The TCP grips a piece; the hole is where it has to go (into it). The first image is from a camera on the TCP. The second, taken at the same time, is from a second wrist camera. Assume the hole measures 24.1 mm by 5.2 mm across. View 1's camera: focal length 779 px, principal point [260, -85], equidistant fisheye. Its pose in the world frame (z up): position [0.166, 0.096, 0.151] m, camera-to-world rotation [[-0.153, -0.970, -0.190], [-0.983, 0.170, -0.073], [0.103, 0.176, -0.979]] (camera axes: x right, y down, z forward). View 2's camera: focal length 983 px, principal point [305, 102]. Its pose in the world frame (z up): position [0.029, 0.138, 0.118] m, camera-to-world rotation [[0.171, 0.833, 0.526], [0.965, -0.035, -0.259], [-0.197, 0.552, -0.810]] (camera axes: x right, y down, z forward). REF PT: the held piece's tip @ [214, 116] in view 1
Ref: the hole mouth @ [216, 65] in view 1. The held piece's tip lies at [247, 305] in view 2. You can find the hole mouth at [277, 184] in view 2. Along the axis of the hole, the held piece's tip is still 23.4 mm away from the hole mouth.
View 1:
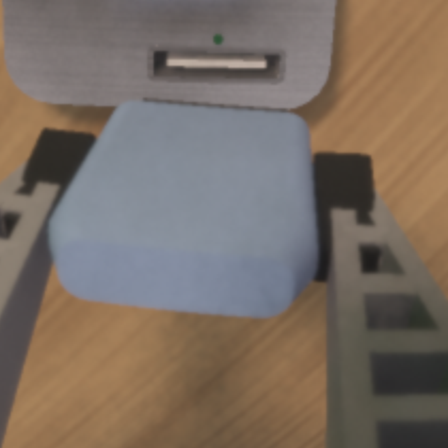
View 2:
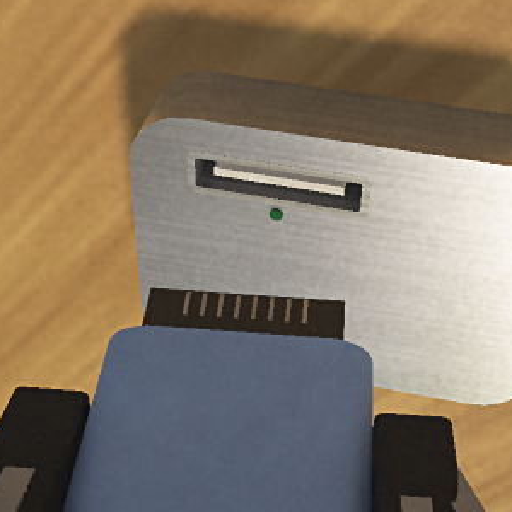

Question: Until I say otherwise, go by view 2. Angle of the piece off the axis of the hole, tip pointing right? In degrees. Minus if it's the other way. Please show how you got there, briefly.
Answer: Tip at [247, 305]
20 mm back along its center line: [227, 451]
If it were straight, that would be at [201, 441]
The difference has a component of 28.1 px right
At about 9.45 px/mm, that's 28.1 / 9.45 = 3.0 mm
Its back end leans asin(3.0 / 20) = 9° that way, so its tip points left
So: -9
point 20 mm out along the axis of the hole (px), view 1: [223, 108]
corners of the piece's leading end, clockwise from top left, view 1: [143, 97], [287, 108], [285, 134], [142, 123]
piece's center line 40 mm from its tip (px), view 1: [183, 240]
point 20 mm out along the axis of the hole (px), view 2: [242, 283]
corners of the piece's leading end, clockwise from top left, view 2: [150, 286], [345, 299], [343, 324], [153, 311]
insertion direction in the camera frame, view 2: [0.20, -0.55, 0.81]
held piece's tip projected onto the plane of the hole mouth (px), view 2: [288, 186]
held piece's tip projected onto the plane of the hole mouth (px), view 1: [208, 65]
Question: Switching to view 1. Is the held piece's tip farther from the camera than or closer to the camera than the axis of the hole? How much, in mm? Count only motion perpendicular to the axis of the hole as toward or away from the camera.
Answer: closer, 0.3 mm
